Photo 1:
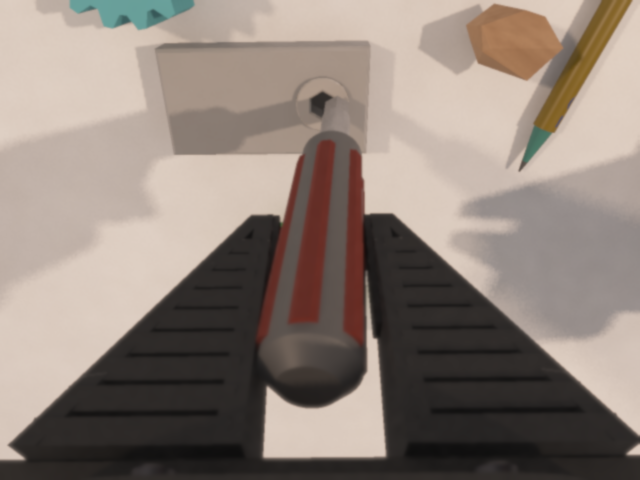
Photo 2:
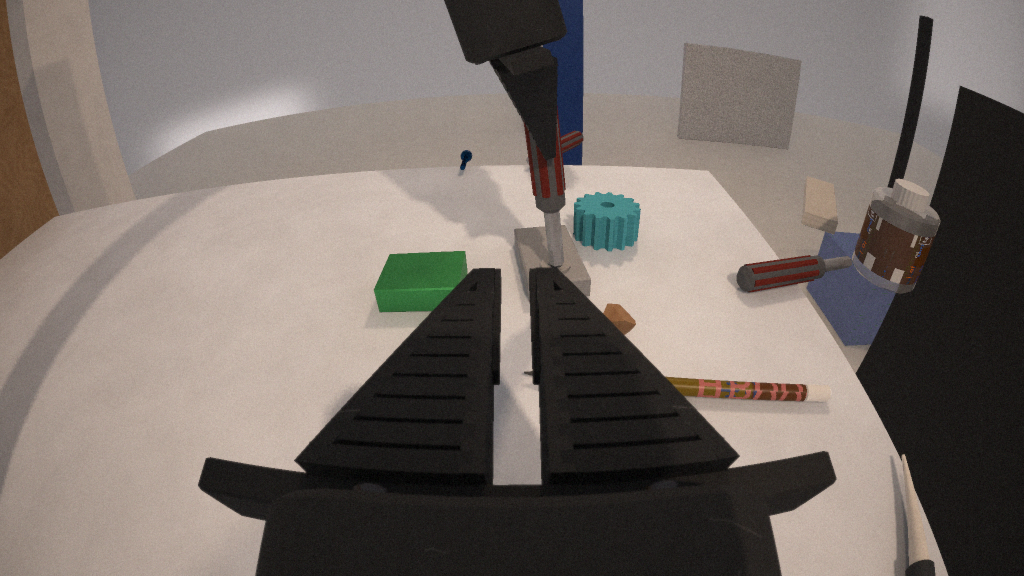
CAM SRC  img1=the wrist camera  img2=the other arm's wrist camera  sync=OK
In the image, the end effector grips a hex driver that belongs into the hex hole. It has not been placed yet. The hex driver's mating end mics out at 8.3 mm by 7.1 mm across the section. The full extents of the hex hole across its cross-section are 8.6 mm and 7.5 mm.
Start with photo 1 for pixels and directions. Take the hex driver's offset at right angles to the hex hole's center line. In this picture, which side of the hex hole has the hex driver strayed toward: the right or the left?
It has strayed toward the right.
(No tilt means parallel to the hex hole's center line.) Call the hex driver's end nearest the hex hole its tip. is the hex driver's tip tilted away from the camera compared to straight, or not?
no
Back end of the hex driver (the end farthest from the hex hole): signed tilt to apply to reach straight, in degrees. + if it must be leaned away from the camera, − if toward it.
-5°
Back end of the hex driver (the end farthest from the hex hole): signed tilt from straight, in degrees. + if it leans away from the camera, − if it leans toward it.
5°
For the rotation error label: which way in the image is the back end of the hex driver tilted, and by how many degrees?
Left, 4°
